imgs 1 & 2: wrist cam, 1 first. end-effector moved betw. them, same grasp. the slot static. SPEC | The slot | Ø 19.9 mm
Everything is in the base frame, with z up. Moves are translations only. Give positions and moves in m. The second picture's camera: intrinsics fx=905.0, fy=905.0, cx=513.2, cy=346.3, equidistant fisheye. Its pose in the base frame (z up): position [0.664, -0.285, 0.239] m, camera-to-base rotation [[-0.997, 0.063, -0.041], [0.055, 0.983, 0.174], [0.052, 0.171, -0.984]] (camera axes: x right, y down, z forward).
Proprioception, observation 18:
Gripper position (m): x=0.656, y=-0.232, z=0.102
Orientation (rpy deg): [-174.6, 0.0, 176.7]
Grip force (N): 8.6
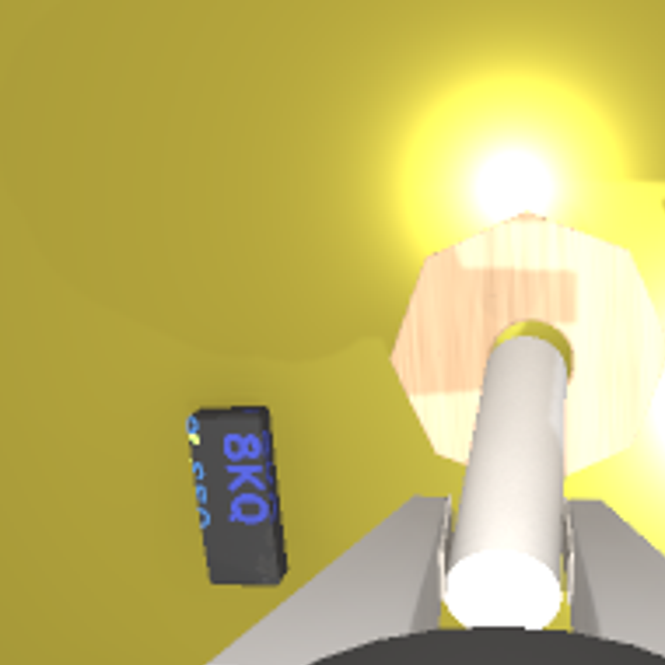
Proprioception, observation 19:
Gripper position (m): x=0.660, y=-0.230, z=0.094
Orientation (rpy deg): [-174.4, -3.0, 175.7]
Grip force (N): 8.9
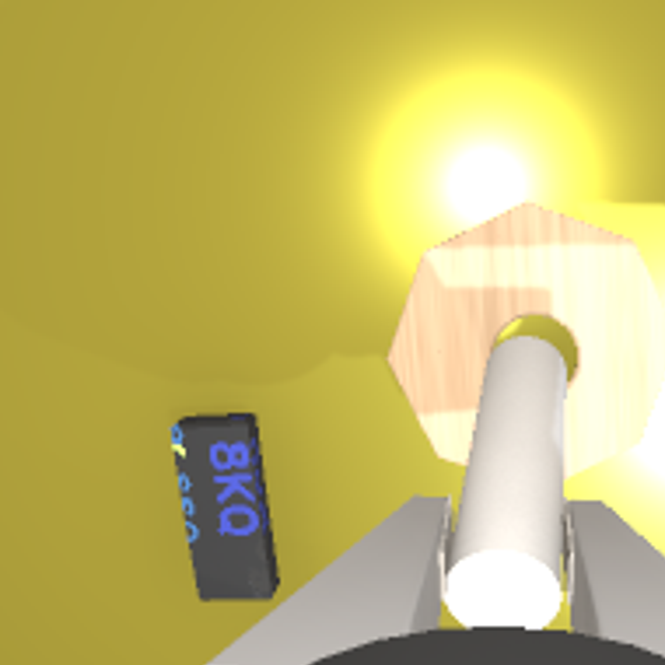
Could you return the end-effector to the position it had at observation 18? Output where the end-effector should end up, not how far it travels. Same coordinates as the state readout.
x=0.656, y=-0.232, z=0.102
